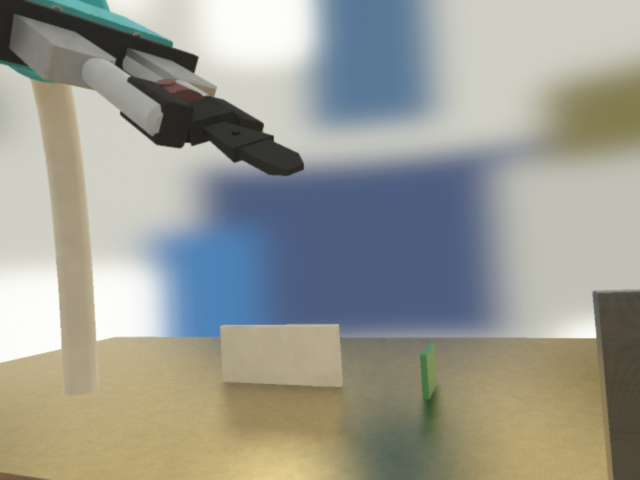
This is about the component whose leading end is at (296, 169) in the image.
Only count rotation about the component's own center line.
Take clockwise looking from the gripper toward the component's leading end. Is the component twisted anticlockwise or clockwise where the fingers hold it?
Clockwise
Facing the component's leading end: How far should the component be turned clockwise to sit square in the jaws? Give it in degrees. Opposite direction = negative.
23
